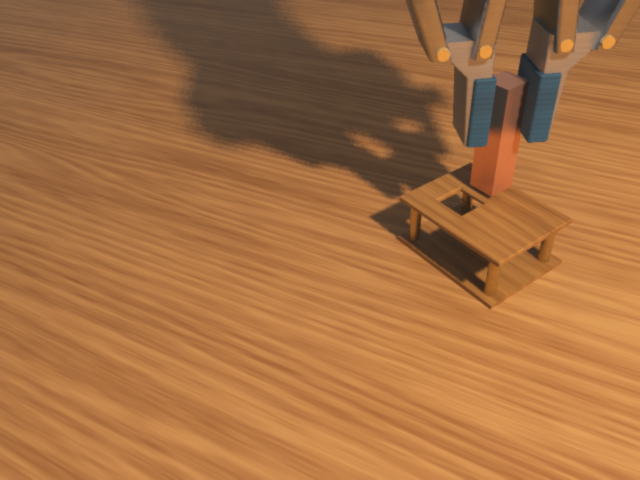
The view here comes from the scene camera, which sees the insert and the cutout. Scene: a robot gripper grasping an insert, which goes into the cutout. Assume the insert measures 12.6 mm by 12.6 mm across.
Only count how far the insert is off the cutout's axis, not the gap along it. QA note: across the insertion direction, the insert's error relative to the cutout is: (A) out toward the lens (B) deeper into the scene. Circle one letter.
B
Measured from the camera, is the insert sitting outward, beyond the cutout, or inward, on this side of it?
Outward
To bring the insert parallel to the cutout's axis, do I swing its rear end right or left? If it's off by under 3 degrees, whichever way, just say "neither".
neither
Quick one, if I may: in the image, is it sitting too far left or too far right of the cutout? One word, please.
right
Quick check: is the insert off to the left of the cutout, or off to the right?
It's off to the right.
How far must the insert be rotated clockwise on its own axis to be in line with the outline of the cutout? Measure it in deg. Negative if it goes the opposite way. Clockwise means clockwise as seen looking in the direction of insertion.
0
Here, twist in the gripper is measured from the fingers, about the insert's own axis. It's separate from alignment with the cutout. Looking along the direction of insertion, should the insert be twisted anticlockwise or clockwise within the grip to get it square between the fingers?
clockwise
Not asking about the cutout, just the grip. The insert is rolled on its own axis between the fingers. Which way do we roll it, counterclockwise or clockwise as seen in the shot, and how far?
Clockwise, 31°
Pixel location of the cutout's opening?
(461, 200)
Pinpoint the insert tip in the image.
(490, 185)
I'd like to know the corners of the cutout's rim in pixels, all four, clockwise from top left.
(437, 199), (461, 187), (485, 202), (461, 214)
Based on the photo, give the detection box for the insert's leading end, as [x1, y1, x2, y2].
[469, 174, 511, 196]
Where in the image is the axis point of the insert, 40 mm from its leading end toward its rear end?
(503, 102)
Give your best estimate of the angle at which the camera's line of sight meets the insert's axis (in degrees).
56 degrees
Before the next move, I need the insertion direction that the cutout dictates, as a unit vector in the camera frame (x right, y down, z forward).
[0.05, 0.78, 0.63]
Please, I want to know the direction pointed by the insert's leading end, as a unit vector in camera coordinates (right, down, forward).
[0.05, 0.78, 0.63]
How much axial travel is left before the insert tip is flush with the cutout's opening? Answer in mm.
2.1 mm
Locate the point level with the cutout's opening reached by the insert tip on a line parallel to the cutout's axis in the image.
(489, 189)
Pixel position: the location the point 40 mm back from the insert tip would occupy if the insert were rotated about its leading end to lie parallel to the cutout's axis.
(503, 102)
